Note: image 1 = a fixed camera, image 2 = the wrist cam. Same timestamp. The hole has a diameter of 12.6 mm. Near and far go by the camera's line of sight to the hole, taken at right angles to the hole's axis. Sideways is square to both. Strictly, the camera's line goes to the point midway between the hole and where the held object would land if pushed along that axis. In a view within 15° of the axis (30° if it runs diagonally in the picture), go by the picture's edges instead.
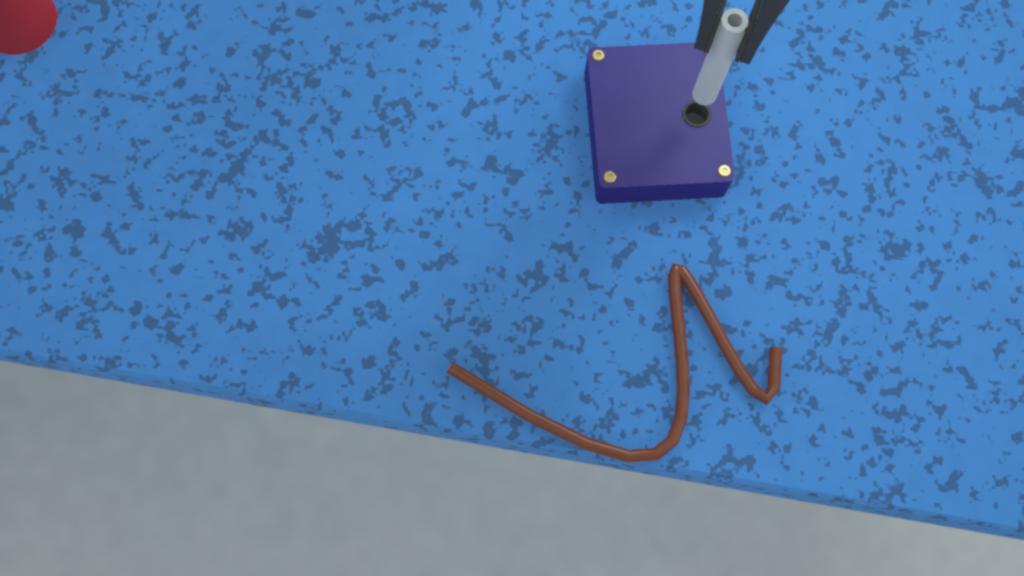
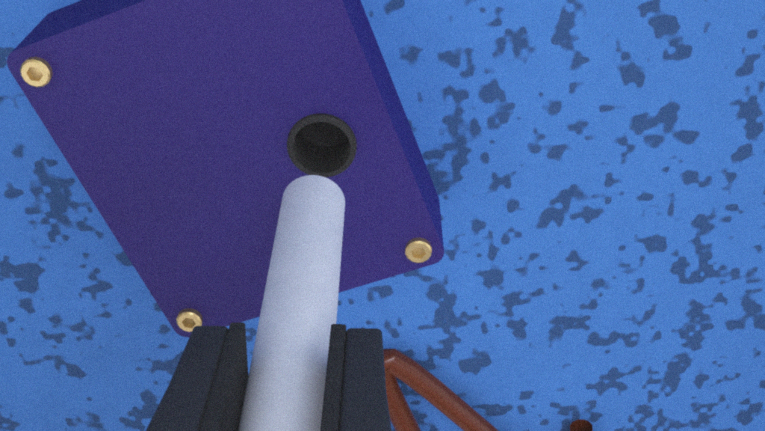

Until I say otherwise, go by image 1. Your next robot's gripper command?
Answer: It's lined up and straight, so push it straight in.
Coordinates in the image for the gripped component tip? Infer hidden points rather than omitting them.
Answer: [704, 94]
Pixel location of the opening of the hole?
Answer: [696, 113]
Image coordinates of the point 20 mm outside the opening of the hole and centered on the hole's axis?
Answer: [703, 96]
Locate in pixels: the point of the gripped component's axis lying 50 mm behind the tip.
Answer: [724, 46]
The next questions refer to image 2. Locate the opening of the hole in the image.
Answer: [321, 148]
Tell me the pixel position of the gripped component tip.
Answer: [313, 202]
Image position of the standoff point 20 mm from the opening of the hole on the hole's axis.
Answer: [315, 194]
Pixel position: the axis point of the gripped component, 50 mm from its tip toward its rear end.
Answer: [290, 377]
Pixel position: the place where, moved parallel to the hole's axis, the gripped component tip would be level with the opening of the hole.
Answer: [321, 148]
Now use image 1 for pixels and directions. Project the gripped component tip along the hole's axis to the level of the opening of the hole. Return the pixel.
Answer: [696, 113]
